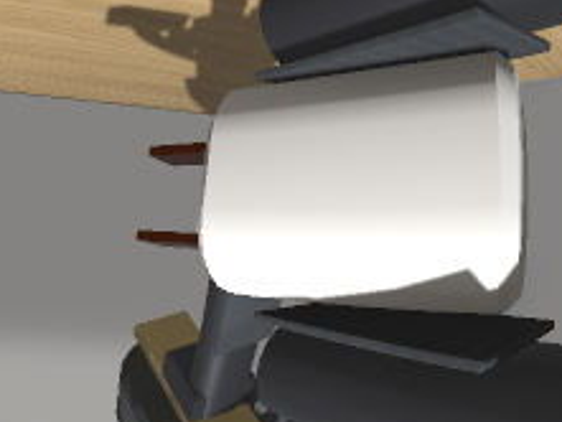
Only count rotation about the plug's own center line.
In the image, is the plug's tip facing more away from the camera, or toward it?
away
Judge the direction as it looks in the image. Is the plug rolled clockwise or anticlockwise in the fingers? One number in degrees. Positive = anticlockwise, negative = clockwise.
-12
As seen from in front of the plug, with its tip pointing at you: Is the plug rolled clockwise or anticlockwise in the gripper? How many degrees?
12° anticlockwise
